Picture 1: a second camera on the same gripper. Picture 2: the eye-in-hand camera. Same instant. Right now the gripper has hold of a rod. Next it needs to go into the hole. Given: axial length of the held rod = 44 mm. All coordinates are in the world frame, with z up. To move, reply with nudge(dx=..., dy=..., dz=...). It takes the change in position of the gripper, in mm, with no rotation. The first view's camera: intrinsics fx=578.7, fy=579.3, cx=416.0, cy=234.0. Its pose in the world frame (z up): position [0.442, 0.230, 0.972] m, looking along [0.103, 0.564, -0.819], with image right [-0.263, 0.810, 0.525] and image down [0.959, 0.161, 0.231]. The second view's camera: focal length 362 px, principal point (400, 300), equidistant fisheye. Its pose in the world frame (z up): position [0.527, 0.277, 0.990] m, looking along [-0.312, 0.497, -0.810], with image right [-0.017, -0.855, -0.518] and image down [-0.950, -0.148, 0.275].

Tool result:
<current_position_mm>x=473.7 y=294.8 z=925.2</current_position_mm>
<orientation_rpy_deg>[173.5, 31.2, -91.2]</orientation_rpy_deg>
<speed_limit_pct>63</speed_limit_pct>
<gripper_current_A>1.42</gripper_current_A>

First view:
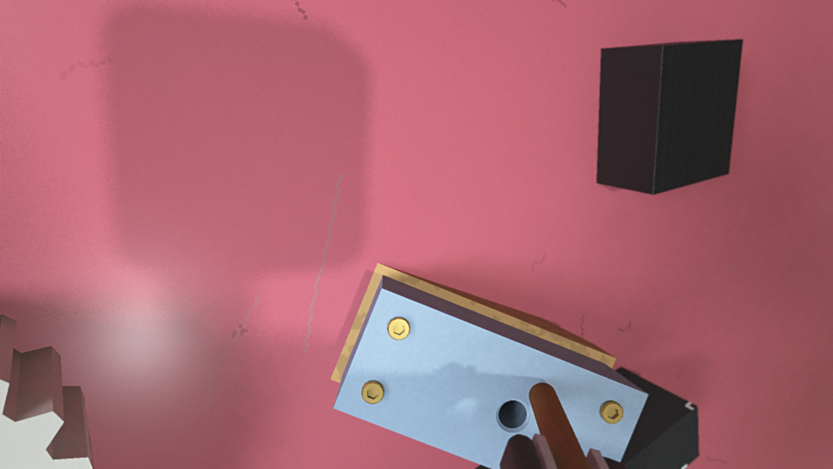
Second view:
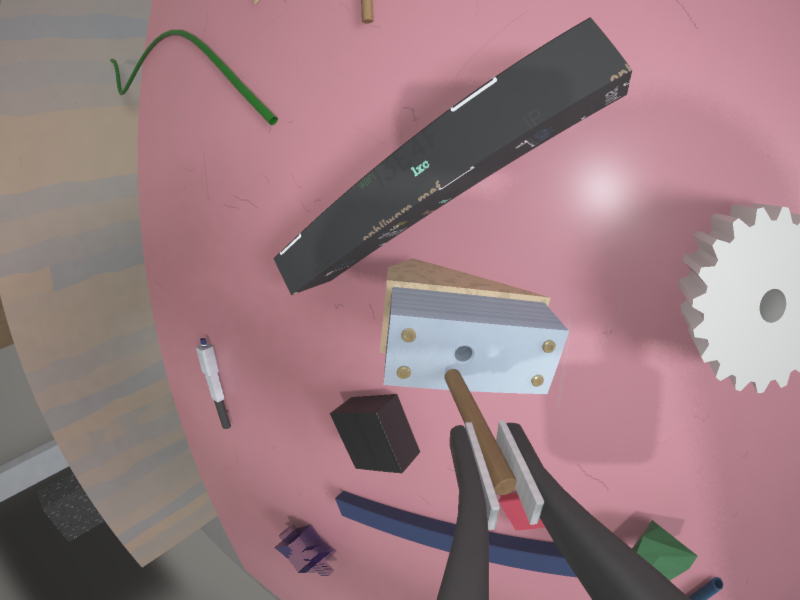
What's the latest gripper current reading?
1.42 A
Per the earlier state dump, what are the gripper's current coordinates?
x=473.7 y=294.8 z=925.2
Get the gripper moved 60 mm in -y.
nudge(dx=0.0, dy=-60.0, dz=0.0)
